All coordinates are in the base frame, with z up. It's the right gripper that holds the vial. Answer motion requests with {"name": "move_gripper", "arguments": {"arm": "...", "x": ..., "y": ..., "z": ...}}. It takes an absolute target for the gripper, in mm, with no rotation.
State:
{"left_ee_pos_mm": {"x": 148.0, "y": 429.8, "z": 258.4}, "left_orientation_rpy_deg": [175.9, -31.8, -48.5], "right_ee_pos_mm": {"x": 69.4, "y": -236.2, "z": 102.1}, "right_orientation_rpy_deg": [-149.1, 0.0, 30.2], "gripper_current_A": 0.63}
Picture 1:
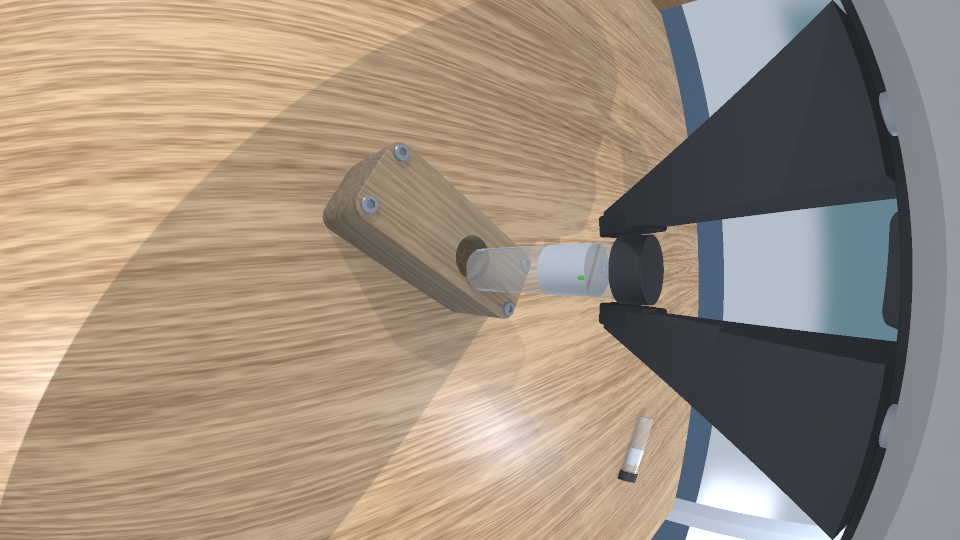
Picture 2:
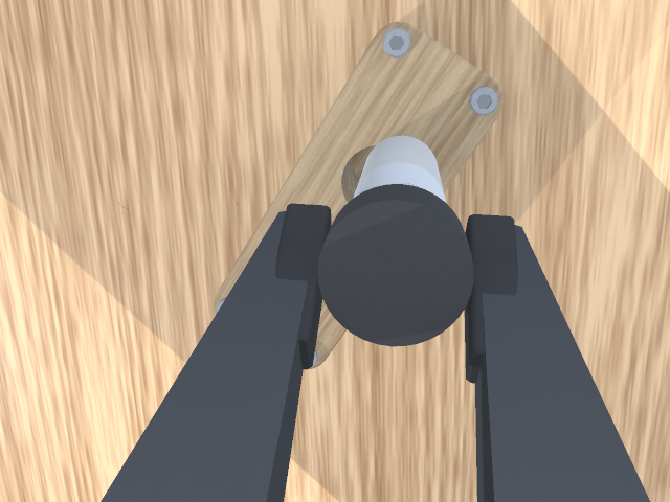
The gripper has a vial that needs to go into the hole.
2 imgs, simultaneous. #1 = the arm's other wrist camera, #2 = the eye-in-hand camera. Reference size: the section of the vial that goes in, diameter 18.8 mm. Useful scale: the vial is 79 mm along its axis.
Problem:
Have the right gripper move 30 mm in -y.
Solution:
{"name": "move_gripper", "arguments": {"arm": "right", "x": 69.4, "y": -266.2, "z": 102.1}}

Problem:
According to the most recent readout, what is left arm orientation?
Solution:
[175.9, -31.8, -48.5]
